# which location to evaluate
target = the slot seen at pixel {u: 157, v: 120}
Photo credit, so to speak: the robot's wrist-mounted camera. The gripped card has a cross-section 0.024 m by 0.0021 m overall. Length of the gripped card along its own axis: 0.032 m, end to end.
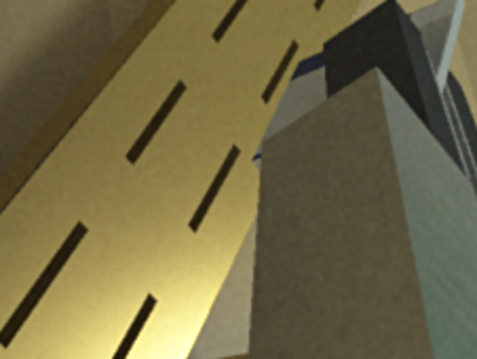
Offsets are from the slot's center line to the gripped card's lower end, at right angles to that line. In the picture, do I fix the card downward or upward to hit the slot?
Fix it upward in the picture.
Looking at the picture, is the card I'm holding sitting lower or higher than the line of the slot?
lower
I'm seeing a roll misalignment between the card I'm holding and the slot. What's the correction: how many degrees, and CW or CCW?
3° CW
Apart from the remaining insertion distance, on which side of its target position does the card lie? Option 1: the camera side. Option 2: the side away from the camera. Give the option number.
1
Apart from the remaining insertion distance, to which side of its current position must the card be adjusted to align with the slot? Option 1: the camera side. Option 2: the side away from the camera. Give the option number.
2
